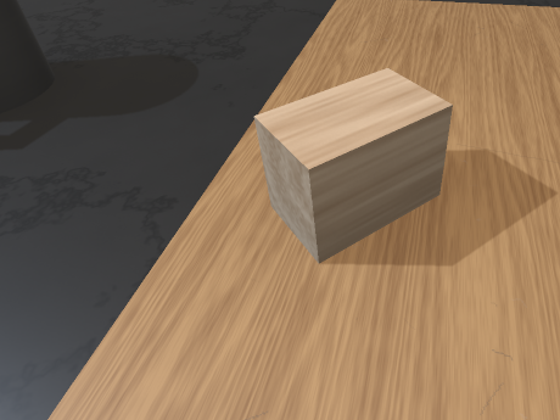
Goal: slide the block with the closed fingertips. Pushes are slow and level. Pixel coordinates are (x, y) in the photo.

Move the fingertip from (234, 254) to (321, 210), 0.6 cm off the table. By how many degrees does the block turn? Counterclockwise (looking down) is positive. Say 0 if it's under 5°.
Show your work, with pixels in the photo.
In the photo, it goes mostly right.
The center of mass is at (355, 159). Projected to the push's height, it's at (356, 190).
The push's line passes through the center of mass.
Pushing right, through the center of mass, slides it with almost no turn.
Answer: 0
